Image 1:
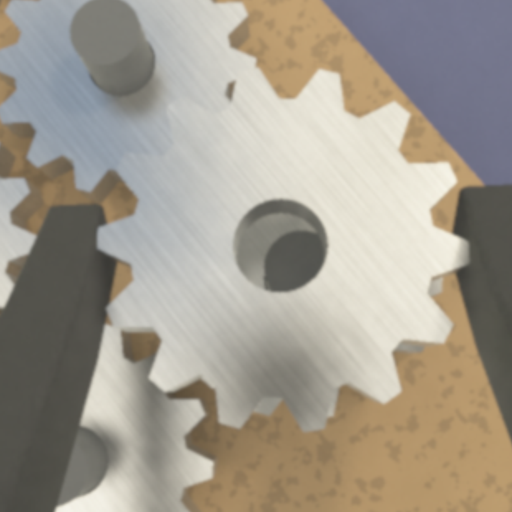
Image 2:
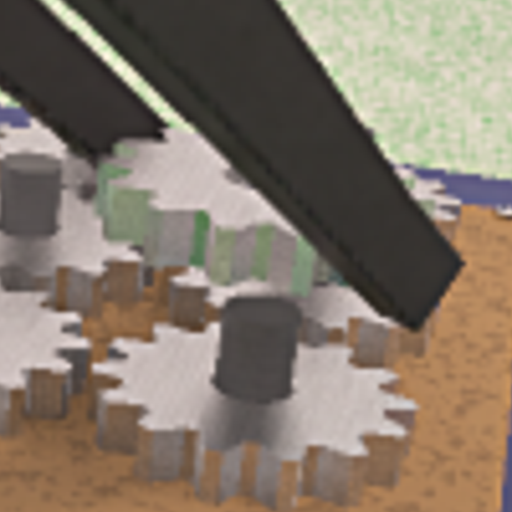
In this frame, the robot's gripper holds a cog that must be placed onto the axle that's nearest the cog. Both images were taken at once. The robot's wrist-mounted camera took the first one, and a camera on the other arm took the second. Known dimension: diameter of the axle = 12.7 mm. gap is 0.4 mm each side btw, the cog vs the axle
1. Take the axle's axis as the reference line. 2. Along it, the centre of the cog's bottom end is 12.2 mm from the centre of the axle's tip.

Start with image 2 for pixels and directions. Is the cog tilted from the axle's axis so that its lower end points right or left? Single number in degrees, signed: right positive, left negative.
-1

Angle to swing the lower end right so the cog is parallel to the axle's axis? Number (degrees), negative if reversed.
1

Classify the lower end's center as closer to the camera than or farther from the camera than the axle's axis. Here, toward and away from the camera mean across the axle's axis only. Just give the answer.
Farther

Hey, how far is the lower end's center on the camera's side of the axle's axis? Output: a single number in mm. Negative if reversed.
-2.4

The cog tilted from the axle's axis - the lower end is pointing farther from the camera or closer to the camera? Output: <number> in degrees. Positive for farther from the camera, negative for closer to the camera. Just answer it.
0
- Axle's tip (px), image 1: [301, 267]
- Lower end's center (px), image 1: [280, 256]
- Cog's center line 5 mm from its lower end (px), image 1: [280, 250]
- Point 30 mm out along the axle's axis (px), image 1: [306, 232]
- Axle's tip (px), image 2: [263, 308]
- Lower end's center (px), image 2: [257, 231]
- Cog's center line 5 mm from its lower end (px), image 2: [261, 202]
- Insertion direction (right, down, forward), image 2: [-0.05, 0.92, 0.39]
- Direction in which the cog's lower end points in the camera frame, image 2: [-0.06, 0.92, 0.39]
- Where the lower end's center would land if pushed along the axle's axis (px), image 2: [248, 301]
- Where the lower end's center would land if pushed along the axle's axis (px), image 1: [280, 268]

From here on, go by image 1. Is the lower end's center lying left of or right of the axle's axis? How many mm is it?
3.5 mm left

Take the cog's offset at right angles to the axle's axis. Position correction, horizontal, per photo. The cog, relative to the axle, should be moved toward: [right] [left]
Right
